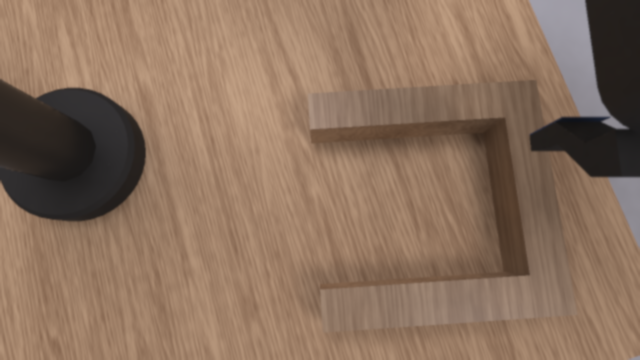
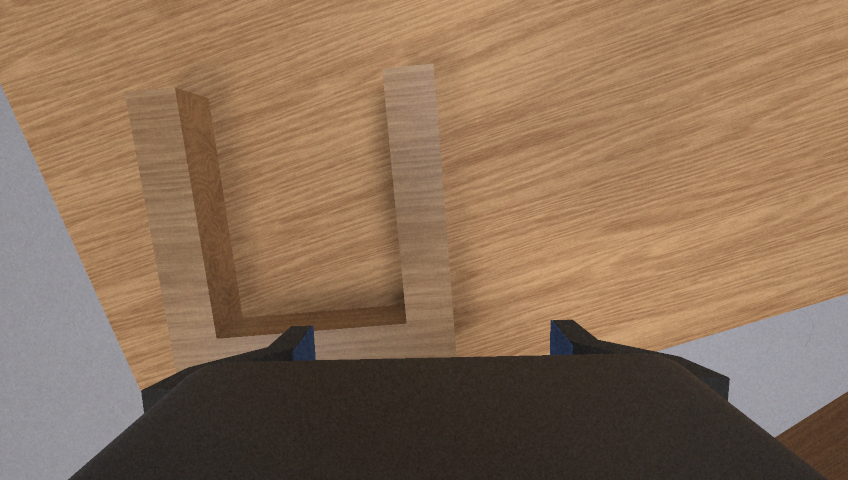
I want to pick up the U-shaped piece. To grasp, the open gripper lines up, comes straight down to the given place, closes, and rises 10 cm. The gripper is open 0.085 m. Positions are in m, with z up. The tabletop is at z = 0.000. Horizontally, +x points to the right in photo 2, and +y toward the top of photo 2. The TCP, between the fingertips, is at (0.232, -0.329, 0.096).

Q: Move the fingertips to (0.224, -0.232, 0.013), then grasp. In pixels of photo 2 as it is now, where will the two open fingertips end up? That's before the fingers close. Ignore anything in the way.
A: (332, 105) and (499, 100)

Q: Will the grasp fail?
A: No.

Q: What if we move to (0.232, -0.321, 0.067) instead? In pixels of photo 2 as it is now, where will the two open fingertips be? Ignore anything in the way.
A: (331, 305) and (532, 301)

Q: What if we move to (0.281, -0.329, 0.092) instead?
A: (450, 347) and (681, 341)

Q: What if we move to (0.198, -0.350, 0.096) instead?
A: (227, 404) and (456, 399)

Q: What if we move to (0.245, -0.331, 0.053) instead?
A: (367, 317) and (554, 313)
